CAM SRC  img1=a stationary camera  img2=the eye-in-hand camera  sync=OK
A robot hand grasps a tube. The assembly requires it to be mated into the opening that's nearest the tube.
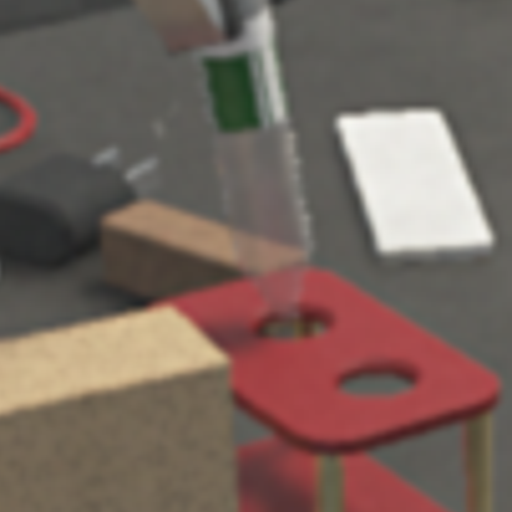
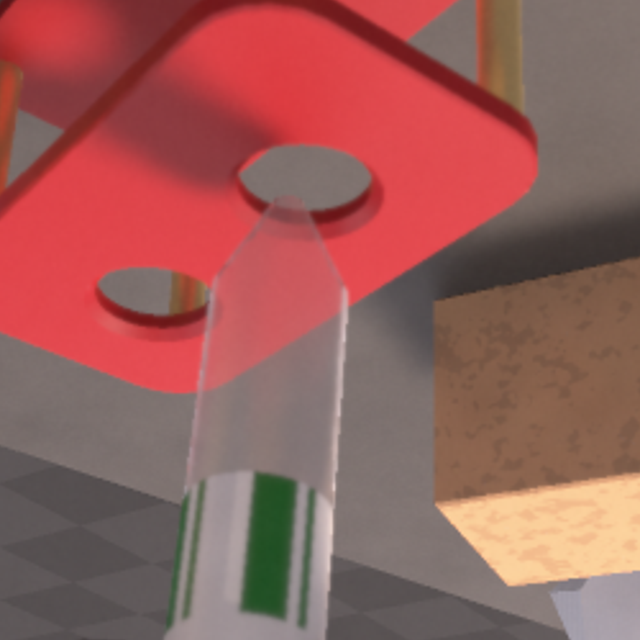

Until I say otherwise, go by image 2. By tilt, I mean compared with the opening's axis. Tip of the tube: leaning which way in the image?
Right

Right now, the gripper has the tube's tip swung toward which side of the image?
Right

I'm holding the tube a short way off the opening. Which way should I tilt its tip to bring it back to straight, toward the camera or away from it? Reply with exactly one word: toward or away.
toward

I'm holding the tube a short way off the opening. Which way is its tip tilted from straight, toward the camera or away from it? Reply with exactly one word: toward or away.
away

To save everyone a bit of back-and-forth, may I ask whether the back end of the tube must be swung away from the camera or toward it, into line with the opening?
Away

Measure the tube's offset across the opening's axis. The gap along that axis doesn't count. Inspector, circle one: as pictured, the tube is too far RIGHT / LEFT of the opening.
Left

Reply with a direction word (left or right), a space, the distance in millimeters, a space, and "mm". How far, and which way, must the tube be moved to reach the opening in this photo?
right 1.7 mm
